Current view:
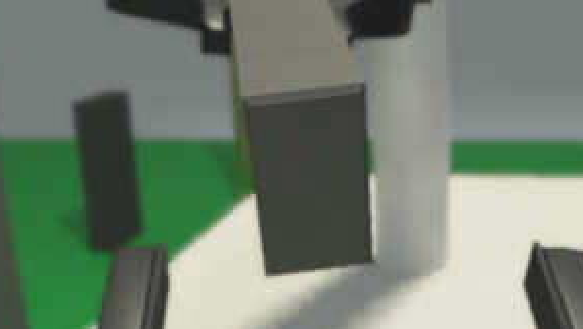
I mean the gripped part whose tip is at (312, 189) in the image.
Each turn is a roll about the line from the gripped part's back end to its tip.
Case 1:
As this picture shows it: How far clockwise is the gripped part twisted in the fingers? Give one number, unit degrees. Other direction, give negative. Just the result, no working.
-12
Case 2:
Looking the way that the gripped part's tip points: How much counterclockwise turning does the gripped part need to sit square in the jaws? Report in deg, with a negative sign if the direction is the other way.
+12
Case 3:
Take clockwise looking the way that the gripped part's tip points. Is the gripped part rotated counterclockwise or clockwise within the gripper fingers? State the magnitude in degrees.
Clockwise, 12°
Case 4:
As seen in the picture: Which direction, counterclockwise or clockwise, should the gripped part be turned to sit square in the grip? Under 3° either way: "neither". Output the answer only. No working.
Clockwise
